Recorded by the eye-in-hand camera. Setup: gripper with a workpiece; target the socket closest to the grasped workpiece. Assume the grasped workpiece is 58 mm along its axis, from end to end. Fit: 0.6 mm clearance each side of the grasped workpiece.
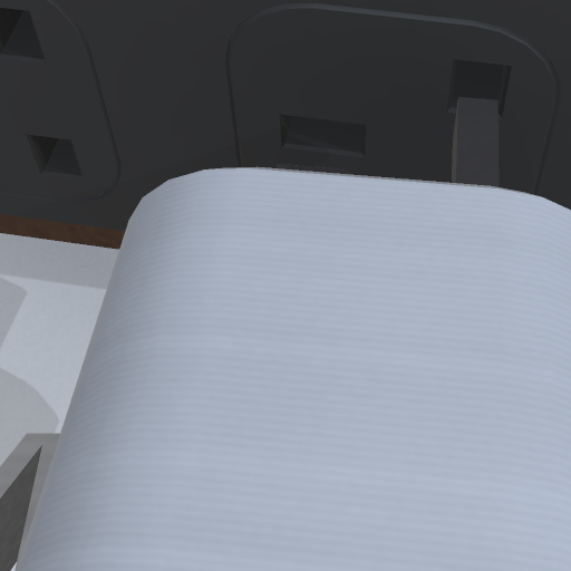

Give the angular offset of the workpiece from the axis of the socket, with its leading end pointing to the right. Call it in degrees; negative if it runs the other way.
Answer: -3
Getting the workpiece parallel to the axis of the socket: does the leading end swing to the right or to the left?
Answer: Right
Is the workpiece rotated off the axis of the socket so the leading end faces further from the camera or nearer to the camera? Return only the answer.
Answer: Further
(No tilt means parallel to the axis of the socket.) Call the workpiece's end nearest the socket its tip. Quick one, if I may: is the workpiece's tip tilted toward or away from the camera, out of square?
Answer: Away
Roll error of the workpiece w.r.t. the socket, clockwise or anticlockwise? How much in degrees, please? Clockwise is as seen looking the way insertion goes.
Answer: 0°
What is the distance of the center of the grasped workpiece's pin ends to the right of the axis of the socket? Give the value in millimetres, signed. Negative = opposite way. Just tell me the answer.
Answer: -0.1
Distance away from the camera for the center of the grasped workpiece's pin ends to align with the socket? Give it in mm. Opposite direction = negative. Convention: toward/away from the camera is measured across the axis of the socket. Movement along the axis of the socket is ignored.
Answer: 0.4
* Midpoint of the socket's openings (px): (386, 144)
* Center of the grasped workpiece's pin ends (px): (379, 181)
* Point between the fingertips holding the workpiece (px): (341, 455)
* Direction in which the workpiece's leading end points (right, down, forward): [0.10, -0.71, 0.70]
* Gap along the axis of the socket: 5.8 mm
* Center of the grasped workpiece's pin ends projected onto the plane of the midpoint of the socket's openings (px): (386, 141)
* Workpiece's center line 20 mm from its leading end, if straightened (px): (352, 338)
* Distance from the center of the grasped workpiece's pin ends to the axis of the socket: 0.4 mm
